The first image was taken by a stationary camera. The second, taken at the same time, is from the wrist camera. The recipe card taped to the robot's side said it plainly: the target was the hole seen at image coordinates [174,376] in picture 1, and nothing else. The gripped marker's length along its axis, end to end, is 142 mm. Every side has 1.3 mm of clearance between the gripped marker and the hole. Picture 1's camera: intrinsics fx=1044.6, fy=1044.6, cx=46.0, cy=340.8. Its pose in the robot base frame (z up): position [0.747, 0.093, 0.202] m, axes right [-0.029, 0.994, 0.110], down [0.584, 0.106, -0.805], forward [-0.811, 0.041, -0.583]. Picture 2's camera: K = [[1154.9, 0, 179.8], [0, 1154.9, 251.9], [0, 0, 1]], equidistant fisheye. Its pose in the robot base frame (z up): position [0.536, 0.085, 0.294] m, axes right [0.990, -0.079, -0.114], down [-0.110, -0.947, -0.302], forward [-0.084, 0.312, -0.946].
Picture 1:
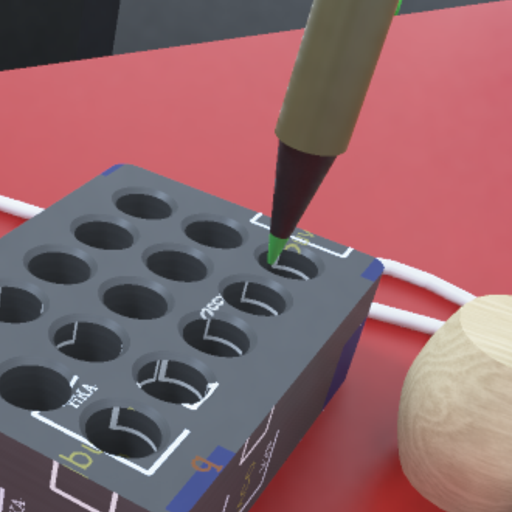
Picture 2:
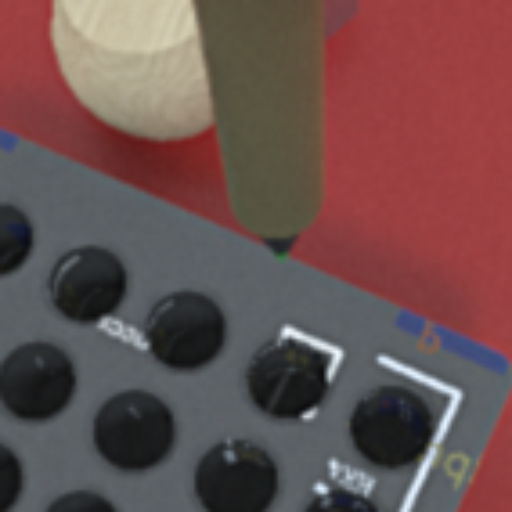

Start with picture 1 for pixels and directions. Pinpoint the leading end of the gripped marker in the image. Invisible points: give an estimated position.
(270, 262)
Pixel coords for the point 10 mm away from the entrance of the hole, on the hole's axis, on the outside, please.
(181, 345)
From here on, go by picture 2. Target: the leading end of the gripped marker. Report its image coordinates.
(282, 257)
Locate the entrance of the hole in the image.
(287, 376)
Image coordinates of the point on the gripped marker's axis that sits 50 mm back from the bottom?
(272, 148)
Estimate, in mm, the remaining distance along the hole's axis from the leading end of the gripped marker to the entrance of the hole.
37 mm
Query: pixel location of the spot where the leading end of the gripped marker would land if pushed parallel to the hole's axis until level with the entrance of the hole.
(286, 306)
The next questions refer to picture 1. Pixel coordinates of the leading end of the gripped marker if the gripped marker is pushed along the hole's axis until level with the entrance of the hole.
(236, 386)
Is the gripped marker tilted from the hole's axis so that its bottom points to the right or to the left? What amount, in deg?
Left, 2.2°
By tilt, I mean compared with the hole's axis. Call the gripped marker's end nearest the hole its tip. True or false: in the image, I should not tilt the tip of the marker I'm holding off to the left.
True
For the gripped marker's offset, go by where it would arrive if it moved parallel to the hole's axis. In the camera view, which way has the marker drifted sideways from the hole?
To the right
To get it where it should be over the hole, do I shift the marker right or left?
left
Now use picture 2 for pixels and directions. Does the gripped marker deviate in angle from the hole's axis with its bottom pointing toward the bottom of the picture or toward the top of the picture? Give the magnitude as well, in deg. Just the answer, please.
Down, 2.2°
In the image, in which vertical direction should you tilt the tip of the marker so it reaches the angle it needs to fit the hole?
Up
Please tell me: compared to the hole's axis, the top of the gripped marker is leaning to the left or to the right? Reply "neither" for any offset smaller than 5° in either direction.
neither
